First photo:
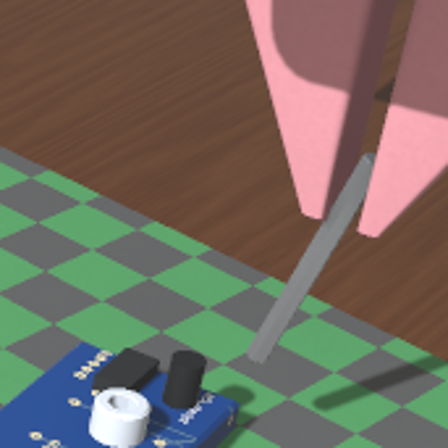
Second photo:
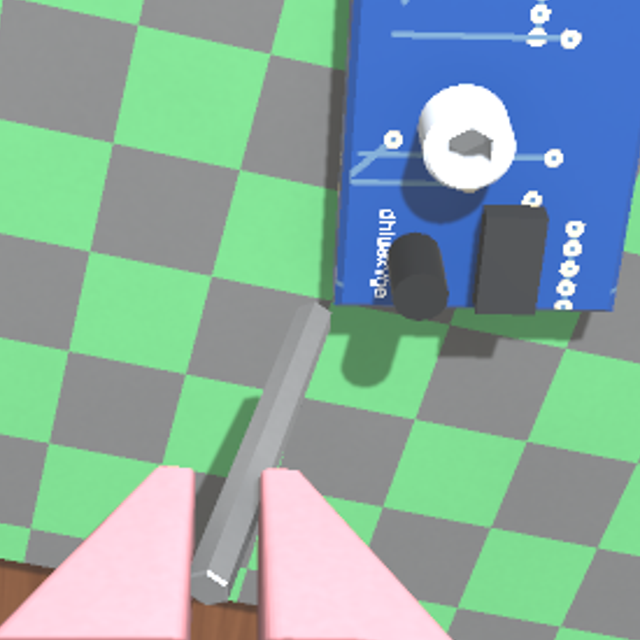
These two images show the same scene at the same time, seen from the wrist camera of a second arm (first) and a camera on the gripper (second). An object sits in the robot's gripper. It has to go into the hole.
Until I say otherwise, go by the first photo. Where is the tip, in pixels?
[255, 357]
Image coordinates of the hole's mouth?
[123, 401]
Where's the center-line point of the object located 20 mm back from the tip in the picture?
[331, 231]
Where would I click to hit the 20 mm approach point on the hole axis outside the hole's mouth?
[153, 263]
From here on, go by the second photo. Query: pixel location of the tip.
[314, 316]
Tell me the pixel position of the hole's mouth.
[469, 152]
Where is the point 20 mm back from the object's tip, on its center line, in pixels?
[250, 479]
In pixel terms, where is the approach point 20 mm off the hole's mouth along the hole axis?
[505, 292]
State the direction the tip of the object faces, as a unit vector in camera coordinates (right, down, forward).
[0.26, -0.50, 0.83]
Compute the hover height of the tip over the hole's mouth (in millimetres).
6.0
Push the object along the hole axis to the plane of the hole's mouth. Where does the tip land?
[312, 275]
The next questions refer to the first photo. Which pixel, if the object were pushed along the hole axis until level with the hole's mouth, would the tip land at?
[245, 397]
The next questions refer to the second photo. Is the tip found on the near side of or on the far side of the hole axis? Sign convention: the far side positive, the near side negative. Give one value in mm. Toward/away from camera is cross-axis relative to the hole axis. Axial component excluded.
9.2
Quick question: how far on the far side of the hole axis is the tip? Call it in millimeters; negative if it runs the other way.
9.2
